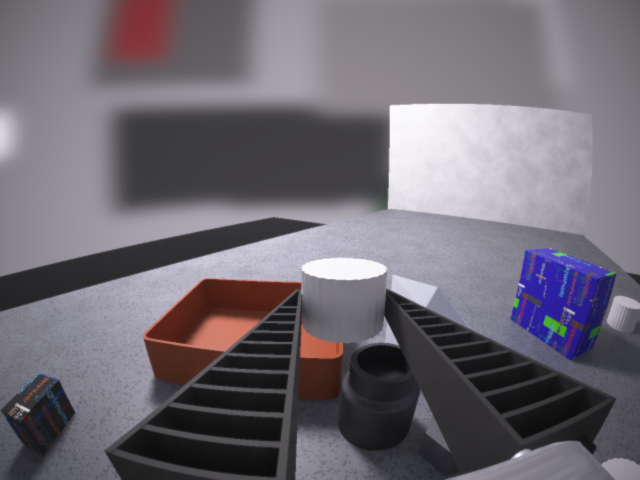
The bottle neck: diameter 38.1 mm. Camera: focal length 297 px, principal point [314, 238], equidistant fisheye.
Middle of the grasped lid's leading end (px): [342, 323]
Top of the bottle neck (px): [385, 360]
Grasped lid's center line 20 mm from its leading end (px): [343, 288]
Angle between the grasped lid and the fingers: 90°
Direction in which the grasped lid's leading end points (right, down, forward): [0.00, 0.99, 0.15]
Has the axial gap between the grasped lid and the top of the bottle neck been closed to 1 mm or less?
No
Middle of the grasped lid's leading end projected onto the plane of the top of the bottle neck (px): [341, 353]
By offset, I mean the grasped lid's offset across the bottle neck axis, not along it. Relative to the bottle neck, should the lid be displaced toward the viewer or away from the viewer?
Toward the viewer
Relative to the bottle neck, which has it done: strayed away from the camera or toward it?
away
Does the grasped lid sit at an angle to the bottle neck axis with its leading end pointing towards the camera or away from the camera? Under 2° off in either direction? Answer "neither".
Towards
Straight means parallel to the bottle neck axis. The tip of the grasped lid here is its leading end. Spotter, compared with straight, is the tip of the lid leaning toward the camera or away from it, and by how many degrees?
Toward the camera, 4°
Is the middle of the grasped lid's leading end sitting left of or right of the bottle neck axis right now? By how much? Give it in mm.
24.7 mm left
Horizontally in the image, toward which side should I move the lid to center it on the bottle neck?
The right.
